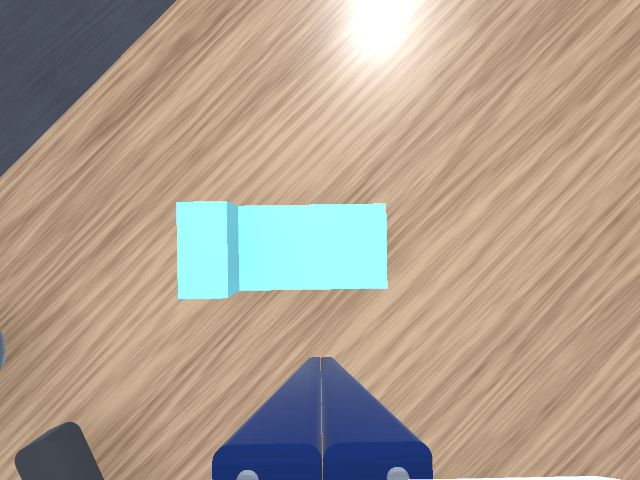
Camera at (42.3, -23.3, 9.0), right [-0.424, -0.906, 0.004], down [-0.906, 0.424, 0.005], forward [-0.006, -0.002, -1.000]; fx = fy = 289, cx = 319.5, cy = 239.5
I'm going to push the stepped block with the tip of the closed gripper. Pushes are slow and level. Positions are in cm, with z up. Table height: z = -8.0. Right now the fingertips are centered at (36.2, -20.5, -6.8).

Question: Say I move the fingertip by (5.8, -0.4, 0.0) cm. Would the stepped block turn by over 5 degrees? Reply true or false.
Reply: false

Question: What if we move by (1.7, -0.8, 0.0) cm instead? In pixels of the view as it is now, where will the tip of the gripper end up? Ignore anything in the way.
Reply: (321, 328)

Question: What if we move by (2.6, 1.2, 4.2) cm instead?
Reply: (266, 360)

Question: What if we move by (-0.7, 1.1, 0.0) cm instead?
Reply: (308, 380)
